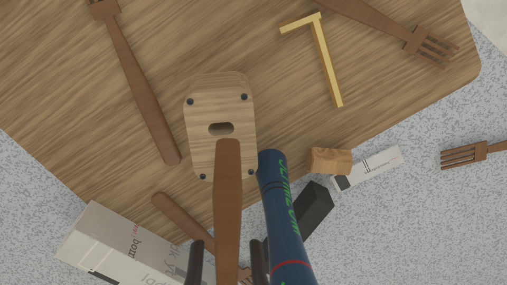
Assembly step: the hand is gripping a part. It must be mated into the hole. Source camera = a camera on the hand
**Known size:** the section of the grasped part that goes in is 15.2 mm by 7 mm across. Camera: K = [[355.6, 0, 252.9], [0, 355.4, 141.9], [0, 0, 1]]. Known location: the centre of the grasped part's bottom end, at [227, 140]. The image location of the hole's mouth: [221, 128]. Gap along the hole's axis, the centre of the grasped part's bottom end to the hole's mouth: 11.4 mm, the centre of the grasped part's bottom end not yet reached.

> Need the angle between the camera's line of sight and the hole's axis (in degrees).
25.7°
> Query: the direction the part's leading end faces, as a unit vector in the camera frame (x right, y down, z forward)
[-0.06, -0.47, 0.88]
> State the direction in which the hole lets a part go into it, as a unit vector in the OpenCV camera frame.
[-0.06, -0.47, 0.88]
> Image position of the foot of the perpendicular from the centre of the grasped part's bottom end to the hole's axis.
[220, 136]
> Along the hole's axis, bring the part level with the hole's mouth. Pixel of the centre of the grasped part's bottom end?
[228, 133]
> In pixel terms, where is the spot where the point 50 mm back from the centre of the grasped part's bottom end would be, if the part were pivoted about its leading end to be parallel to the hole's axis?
[227, 185]
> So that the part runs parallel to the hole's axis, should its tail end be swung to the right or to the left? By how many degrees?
0.0°
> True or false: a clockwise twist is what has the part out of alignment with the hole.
True
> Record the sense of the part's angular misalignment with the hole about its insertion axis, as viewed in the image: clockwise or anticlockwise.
clockwise
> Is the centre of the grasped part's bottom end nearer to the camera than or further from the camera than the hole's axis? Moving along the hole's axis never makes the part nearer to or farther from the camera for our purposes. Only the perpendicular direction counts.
Further
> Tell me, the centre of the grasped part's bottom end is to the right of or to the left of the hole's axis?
Right
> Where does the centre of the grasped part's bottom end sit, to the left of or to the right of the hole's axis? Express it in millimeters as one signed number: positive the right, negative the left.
4.6
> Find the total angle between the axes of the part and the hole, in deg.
0.0°
